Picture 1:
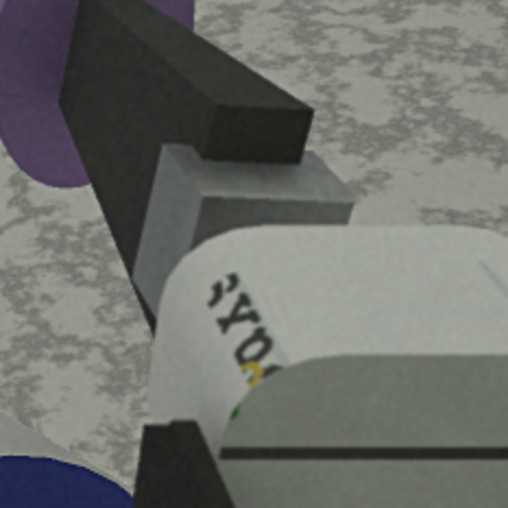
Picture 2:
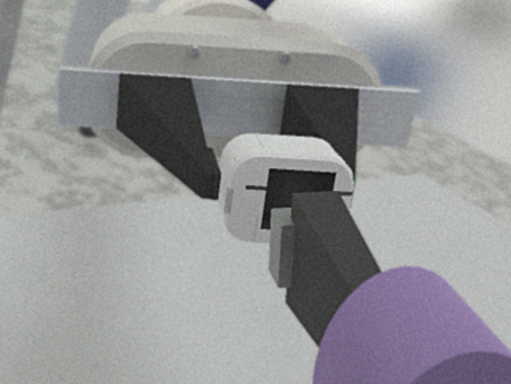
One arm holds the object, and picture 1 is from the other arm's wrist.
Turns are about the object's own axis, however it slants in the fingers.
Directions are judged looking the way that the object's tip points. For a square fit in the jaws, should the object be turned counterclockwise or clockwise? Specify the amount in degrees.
Clockwise, 2°
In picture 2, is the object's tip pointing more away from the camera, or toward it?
Away
